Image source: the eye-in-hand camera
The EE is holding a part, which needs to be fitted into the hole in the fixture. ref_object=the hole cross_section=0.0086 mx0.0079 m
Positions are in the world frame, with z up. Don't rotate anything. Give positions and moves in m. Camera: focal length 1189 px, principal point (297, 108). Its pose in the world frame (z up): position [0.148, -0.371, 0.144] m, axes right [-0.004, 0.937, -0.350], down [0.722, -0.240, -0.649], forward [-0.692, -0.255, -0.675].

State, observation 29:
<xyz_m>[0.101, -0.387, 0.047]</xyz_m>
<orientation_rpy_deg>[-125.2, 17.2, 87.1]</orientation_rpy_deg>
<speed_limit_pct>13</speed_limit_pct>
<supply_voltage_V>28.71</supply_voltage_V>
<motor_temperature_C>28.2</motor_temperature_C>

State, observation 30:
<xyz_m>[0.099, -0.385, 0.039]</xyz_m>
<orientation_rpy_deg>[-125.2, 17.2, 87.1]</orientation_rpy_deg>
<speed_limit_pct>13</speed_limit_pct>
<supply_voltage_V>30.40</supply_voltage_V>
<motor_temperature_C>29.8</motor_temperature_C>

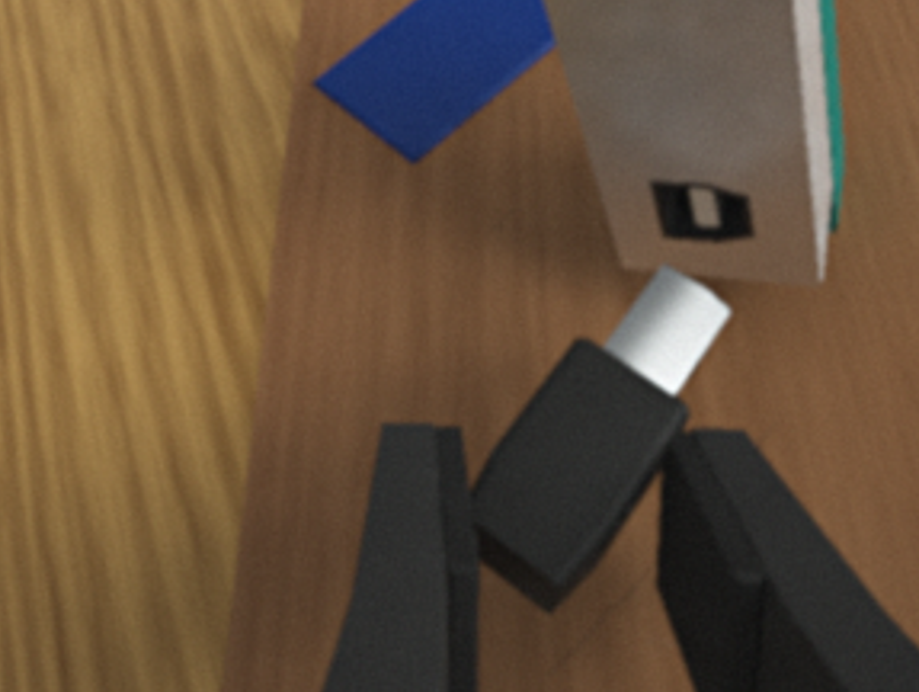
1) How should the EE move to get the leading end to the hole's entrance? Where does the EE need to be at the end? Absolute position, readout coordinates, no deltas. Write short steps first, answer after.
Now at [0.099, -0.385, 0.039]
Move by [-0.008, 0.003, 0.003]
x: 0.099 - 0.008 = 0.091
y: -0.385 + 0.003 = -0.382
z: 0.039 + 0.003 = 0.042
=> [0.091, -0.382, 0.042]
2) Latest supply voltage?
30.40 V
